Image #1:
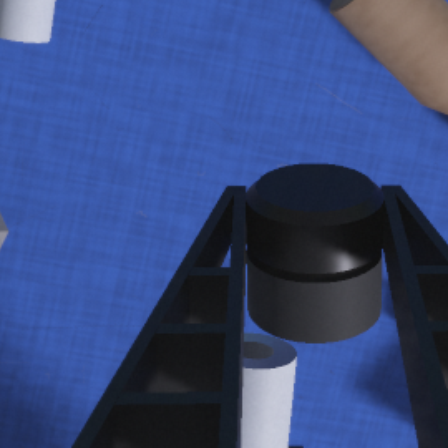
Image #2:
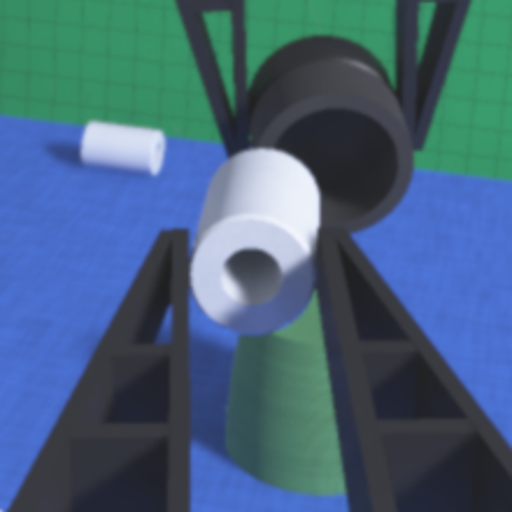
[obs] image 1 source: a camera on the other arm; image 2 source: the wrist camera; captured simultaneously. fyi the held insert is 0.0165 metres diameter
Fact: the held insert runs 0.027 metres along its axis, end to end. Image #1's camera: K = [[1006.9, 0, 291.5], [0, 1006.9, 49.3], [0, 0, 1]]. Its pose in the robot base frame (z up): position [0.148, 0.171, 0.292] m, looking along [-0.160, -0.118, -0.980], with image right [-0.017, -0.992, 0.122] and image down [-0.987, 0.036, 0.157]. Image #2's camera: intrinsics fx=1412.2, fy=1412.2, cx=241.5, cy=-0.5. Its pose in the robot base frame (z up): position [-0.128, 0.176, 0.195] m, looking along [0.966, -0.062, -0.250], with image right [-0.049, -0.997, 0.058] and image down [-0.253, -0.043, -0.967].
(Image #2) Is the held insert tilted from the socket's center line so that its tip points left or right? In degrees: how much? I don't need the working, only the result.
4.6° right

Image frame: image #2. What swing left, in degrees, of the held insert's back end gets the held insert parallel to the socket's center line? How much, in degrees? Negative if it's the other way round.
-4.6

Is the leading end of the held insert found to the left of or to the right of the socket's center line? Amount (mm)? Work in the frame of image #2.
11.3 mm left

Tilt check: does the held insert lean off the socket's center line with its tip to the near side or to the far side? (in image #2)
far side
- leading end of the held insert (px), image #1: x=253, y=350
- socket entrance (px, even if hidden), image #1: x=314, y=306
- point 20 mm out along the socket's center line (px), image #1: x=313, y=399
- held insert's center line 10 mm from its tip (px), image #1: x=248, y=401
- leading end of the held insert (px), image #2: x=262, y=203
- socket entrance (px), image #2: x=333, y=166
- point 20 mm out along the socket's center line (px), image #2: x=348, y=235
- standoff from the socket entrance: 9.3 mm
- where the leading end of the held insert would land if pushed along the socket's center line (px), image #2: x=259, y=172
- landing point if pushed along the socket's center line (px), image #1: x=252, y=306
